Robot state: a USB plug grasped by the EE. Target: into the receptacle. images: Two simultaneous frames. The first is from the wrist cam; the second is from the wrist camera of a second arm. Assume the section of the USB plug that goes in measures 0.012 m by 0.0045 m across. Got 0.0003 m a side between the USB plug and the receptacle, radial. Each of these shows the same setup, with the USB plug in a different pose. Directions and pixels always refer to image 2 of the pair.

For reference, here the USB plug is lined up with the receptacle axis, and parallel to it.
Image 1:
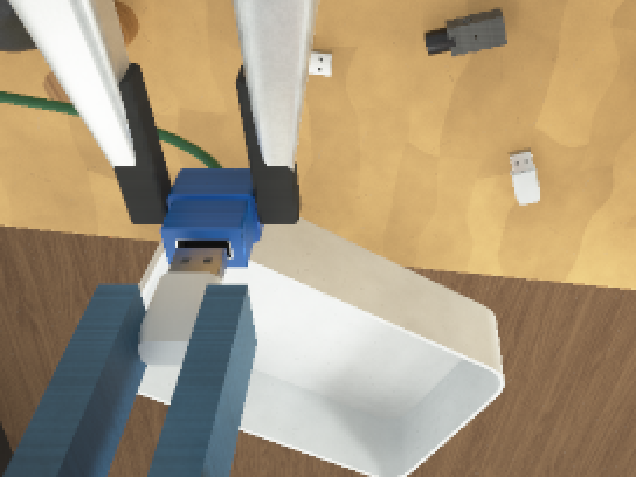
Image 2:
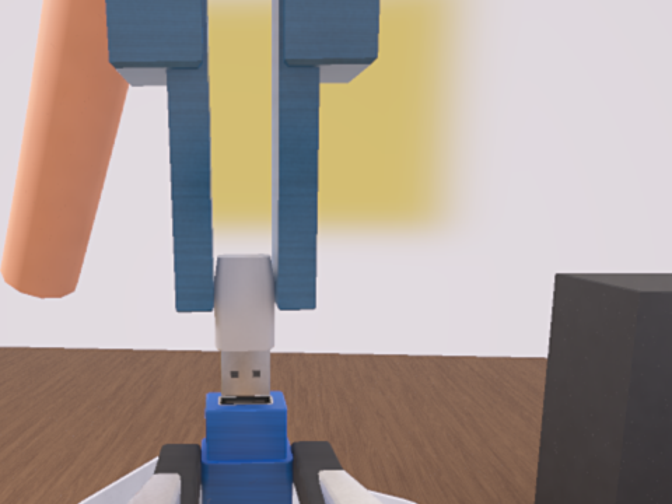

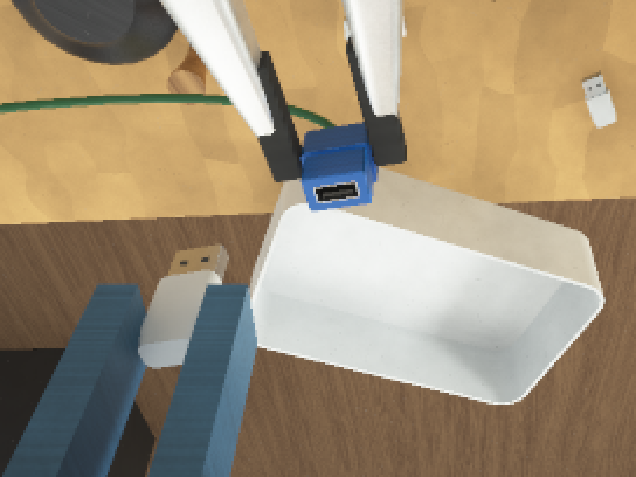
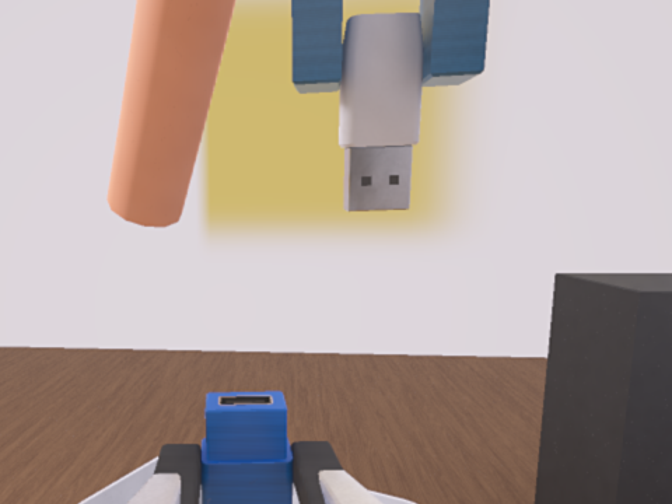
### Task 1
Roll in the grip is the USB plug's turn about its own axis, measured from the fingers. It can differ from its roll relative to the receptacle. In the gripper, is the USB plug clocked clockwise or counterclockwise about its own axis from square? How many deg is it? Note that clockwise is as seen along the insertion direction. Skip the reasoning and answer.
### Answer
counterclockwise, 11°
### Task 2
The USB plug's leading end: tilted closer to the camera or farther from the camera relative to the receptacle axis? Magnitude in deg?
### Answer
farther, 3°
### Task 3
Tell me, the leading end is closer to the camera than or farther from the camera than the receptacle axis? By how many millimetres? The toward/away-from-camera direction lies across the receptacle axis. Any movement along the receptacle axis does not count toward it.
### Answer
closer, 16.1 mm
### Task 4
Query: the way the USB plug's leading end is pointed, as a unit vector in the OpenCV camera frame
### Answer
[0.03, 0.96, 0.27]
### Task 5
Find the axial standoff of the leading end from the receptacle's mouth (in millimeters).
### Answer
47.2 mm

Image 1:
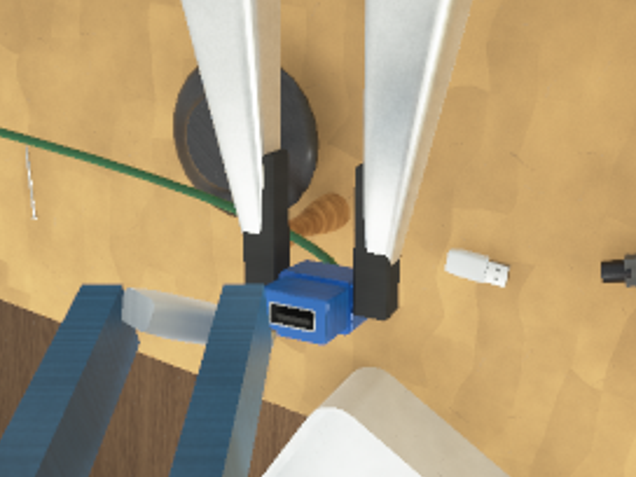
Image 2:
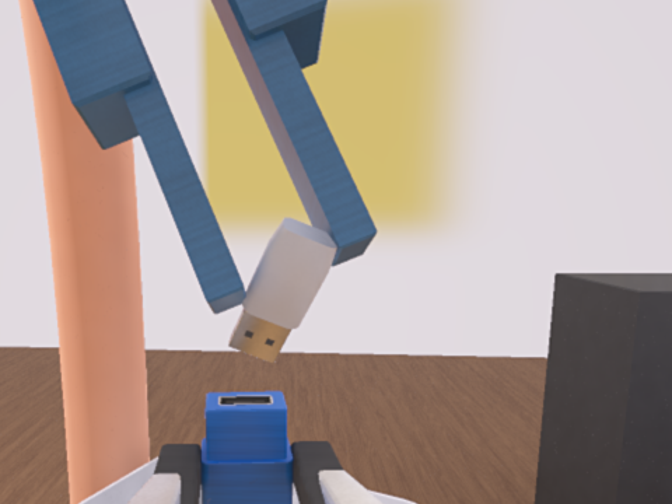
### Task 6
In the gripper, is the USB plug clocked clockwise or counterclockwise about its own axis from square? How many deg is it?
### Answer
clockwise, 24°
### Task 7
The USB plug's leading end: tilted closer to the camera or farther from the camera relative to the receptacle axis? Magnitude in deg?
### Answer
farther, 22°
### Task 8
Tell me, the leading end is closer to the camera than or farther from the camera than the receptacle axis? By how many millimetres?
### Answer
farther, 0.3 mm
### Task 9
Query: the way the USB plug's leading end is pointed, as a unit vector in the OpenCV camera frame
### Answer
[-0.34, 0.77, 0.54]
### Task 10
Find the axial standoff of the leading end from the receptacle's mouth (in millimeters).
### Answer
12.9 mm

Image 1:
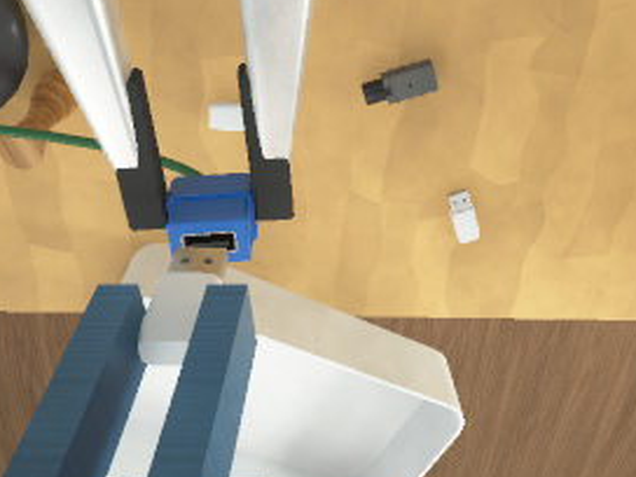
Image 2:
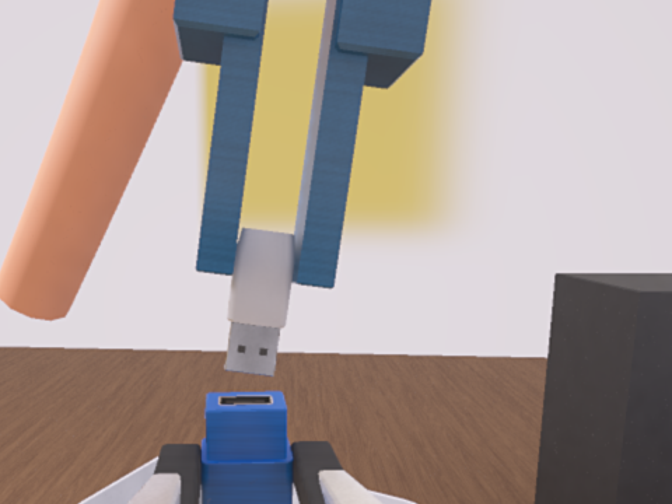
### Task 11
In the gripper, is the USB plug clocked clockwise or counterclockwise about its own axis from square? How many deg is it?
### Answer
clockwise, 1°
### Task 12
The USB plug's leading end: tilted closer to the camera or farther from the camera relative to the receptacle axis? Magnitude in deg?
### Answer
closer, 8°
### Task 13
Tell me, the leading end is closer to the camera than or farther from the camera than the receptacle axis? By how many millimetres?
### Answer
closer, 1.3 mm
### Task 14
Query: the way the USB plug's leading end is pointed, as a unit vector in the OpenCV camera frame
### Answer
[-0.13, 0.99, 0.09]
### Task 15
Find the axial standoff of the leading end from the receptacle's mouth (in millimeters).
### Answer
7.9 mm

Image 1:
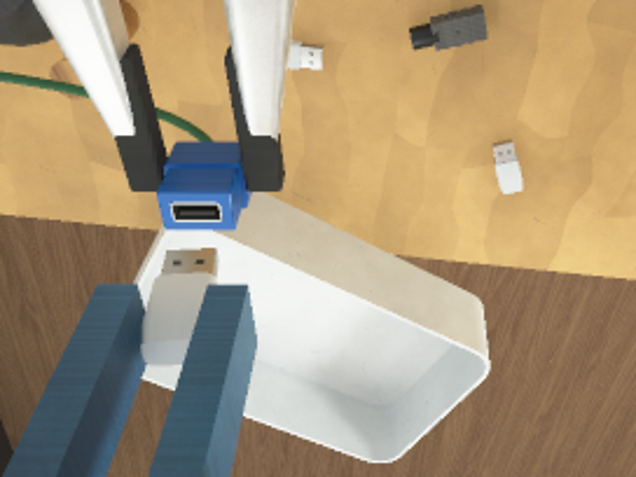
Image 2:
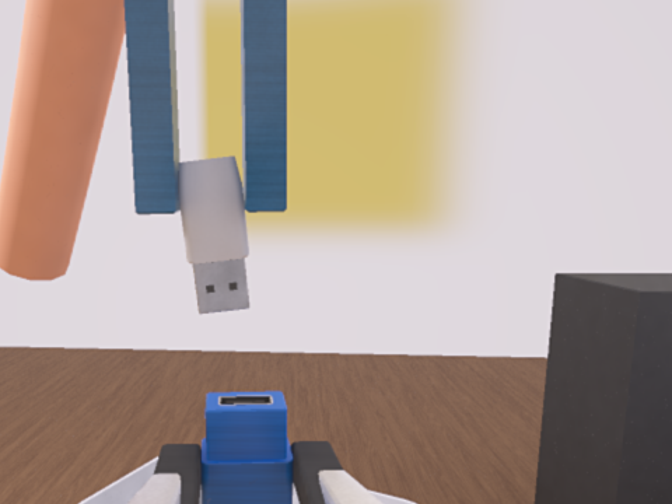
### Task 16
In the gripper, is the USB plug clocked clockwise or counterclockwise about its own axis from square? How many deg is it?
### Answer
0°
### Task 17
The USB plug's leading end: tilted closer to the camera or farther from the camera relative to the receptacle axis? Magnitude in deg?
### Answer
farther, 1°
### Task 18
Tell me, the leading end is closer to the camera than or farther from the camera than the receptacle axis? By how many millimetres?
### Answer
closer, 3.1 mm
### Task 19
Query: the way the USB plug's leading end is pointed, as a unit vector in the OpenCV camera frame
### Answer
[0.11, 0.97, 0.22]
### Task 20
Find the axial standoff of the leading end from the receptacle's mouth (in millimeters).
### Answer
24.0 mm

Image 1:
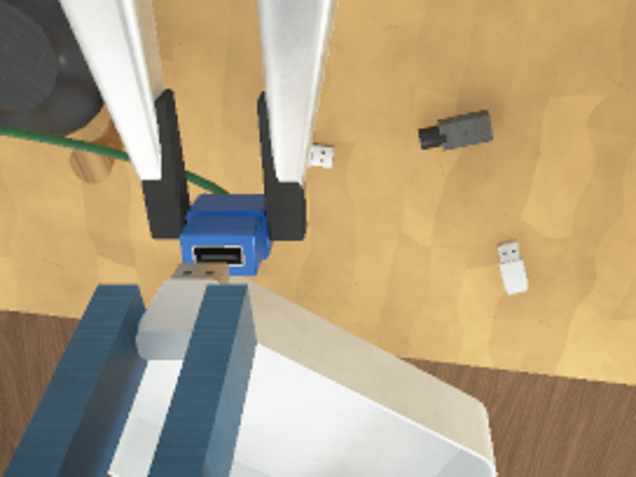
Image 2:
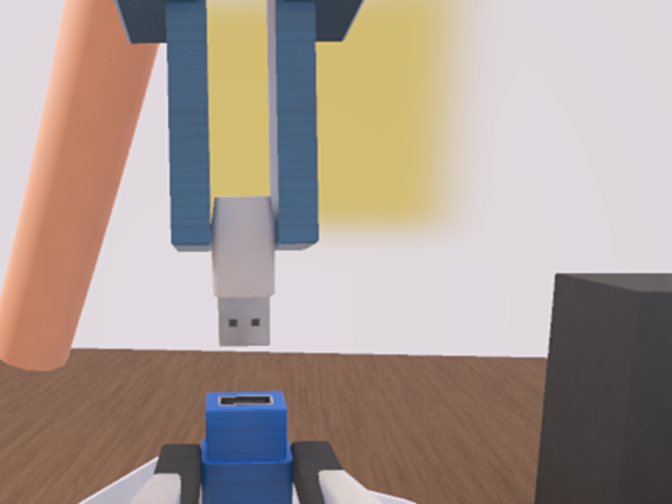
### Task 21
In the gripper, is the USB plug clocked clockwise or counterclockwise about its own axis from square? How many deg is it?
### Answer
0°
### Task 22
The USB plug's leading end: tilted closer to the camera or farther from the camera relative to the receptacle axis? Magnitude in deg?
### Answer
0°
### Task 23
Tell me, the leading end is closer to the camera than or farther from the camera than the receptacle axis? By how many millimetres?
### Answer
closer, 3.5 mm
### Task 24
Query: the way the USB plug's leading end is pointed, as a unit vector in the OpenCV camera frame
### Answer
[0.02, 0.98, 0.21]
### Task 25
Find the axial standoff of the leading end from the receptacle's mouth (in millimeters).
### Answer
15.6 mm
